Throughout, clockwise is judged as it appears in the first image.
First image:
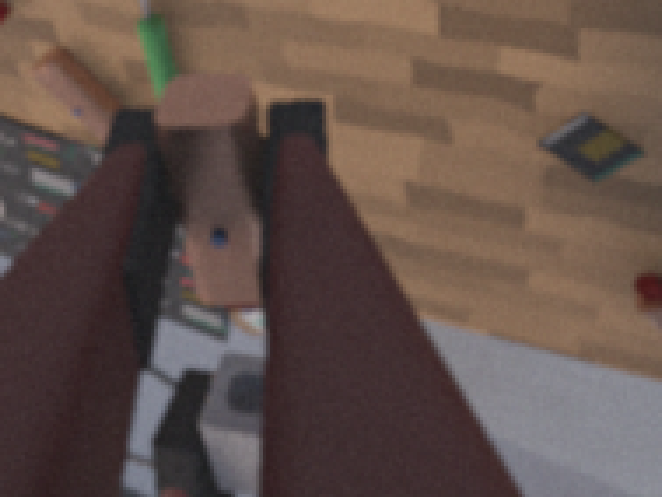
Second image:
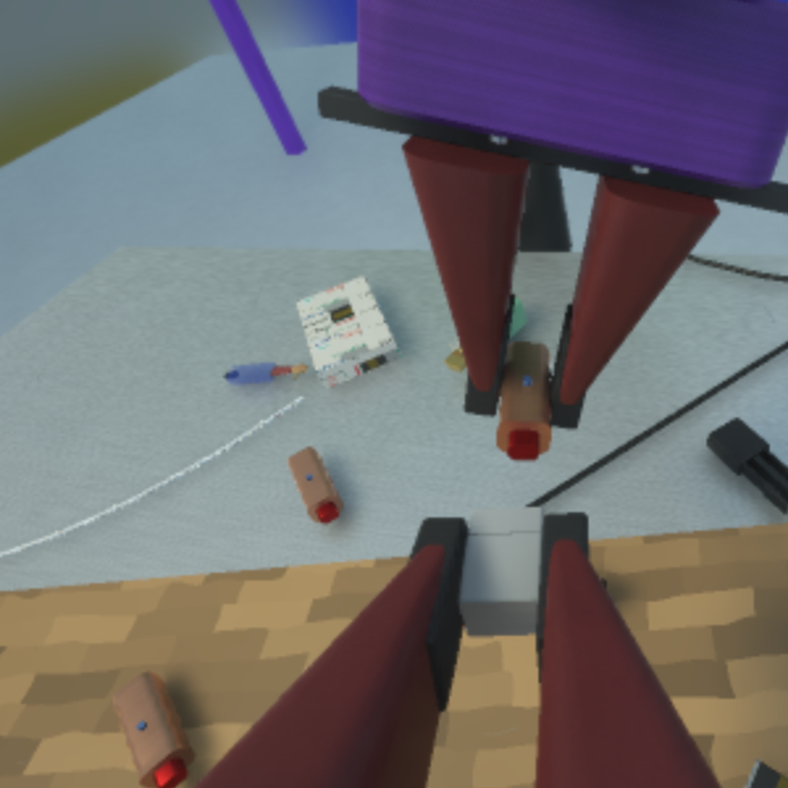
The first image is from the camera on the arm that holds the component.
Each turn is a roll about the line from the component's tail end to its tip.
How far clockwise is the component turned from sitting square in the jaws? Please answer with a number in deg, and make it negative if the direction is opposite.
5
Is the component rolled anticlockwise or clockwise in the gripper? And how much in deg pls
clockwise, 5 degrees
